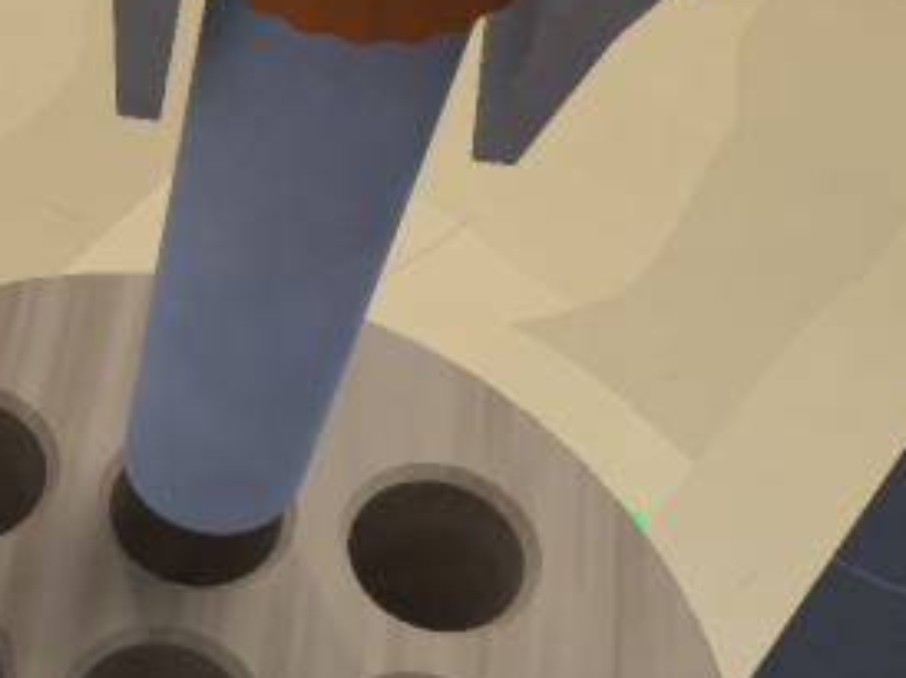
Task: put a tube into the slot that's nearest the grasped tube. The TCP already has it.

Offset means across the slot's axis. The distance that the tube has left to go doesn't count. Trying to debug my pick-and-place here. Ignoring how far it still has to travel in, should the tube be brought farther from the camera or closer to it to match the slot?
Farther
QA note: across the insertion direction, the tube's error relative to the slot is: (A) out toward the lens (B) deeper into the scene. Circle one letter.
A
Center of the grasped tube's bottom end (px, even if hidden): (213, 459)
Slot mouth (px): (197, 504)
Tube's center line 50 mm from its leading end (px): (278, 223)
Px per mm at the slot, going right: 6.5
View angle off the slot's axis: 33°
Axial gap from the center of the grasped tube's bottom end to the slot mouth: 18.1 mm
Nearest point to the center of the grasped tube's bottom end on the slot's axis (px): (215, 439)
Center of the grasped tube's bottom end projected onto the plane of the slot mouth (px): (195, 523)
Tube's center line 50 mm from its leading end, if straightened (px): (278, 223)
